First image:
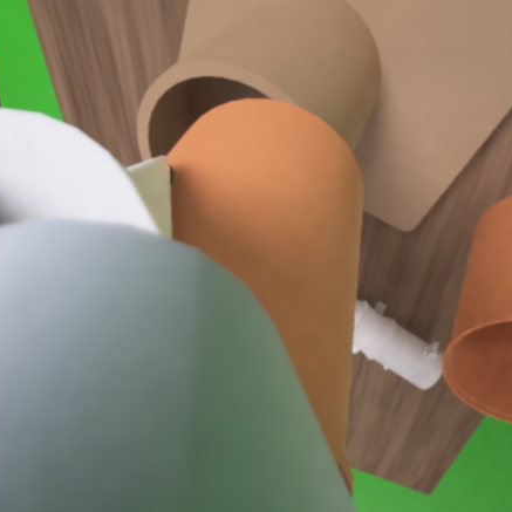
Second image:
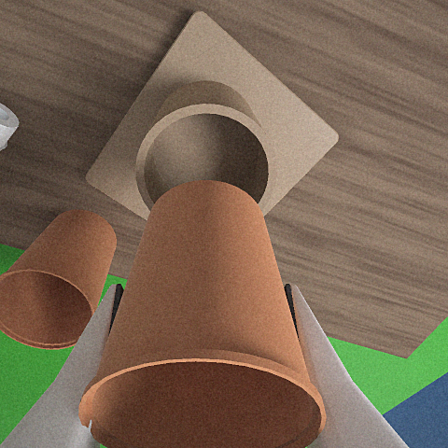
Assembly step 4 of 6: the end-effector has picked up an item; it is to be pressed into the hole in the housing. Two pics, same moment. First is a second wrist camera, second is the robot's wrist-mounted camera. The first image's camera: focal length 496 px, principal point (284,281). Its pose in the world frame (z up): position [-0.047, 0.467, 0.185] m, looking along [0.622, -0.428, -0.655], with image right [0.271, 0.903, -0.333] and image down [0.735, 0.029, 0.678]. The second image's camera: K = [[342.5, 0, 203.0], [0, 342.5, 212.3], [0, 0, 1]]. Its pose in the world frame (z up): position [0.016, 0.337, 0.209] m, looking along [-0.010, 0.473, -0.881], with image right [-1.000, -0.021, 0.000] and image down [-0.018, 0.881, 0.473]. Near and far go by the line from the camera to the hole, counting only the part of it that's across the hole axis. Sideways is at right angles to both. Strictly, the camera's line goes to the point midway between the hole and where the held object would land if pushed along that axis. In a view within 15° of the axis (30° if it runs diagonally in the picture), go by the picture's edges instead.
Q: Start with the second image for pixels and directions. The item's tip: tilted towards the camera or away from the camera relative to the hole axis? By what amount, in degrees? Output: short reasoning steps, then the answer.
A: Tip at (206,230)
50 mm back along its center line: (203,339)
If it were straight, that would be at (207,323)
The difference has a component of 17.4 px away from the camera
At about 2.52 px/mm, that's 17.4 / 2.52 = 6.9 mm
Its tail end leans asin(6.9 / 50) = 8° that way, so its tip points towards the camera
Final answer: Towards, 8°
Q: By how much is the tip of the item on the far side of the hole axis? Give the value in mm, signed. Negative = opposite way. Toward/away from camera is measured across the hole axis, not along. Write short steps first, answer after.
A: The second image: tip at (206,230), hole at (206,176)
The first image: tip at (268,190), hole at (230,167)
Let g be the gap along the axis, d the offset away from the second image's camera, and s the offset to the right in the second image
s ≈ -0.4 mm
In the second image it looks 21.9 mm out along the axis: 0.38 g + 0.93 d = 21.9
In the first image it looks -1.4 mm out along the axis: 0.66 g - 0.61 d - 0.44 s = -1.4
Solving: g = 14.1 mm, d = 17.8 mm
Final answer: 17.8
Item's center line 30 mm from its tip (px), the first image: (236,271)
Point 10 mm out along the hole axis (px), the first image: (215,186)
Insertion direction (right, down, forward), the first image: [0.33, -0.68, 0.66]
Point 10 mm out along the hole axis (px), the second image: (206,186)
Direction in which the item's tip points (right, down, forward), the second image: [0.02, -0.59, 0.81]
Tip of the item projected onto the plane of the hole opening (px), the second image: (205,214)
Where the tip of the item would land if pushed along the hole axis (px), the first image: (286,161)
